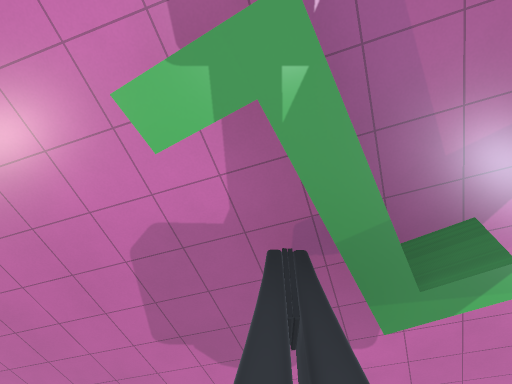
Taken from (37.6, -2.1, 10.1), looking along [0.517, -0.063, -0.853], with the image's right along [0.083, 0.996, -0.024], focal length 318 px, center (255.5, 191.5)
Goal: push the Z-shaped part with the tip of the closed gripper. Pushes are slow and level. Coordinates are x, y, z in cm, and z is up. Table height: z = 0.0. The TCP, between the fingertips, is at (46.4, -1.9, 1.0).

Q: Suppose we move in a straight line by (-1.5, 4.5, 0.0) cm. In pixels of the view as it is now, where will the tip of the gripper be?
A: (410, 225)

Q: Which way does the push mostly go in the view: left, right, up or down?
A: right

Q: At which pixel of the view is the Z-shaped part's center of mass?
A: (344, 191)

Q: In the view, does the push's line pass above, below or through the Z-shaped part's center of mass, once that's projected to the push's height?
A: Below it

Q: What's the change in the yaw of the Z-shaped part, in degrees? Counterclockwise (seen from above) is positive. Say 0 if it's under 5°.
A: 27
